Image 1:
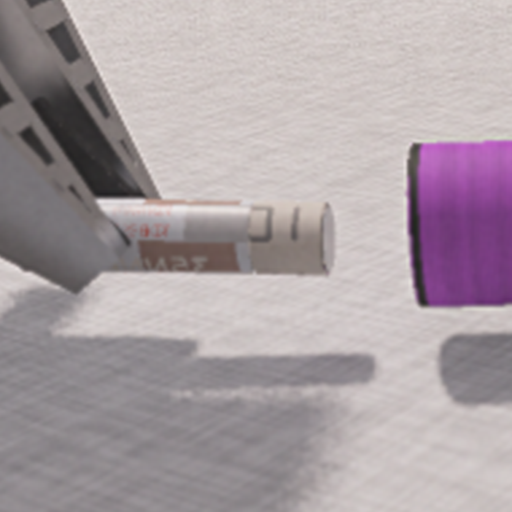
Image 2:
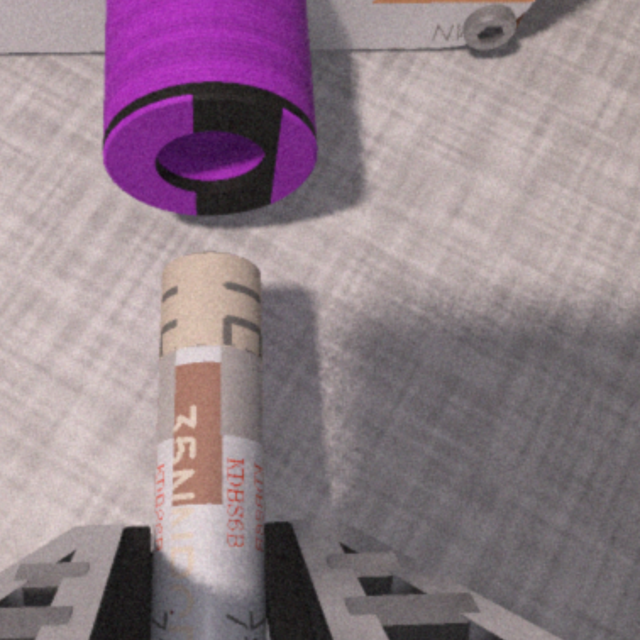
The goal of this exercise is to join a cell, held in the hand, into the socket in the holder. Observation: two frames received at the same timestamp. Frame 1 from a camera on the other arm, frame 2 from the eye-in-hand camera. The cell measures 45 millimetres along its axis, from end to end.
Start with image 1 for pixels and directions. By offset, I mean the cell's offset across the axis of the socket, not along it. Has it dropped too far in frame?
Yes
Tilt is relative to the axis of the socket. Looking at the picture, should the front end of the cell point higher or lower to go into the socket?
higher
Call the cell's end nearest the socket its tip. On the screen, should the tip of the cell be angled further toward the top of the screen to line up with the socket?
Yes
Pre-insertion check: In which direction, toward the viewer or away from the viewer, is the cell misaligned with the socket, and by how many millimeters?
Away from the viewer, 0.7 mm
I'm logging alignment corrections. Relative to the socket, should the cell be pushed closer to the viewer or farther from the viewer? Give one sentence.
It should be pushed closer to the viewer.
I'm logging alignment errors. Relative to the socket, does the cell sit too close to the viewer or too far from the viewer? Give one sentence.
It sits too far from the viewer.
